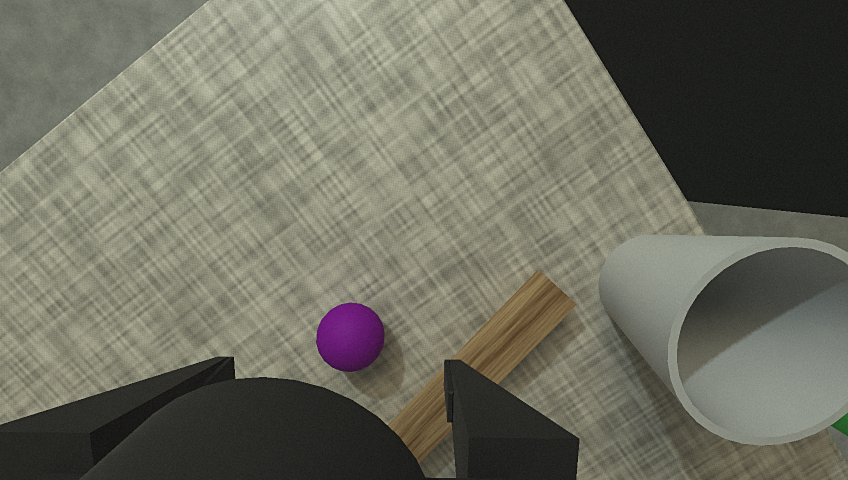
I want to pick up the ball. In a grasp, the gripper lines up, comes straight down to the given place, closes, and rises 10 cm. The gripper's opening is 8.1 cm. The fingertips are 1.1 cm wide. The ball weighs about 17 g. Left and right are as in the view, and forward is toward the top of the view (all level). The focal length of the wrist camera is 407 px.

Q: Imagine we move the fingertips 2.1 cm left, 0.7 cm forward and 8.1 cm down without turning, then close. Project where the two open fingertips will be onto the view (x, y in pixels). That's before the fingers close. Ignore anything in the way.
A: (261, 292) and (400, 294)

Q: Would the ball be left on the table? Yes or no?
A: Yes
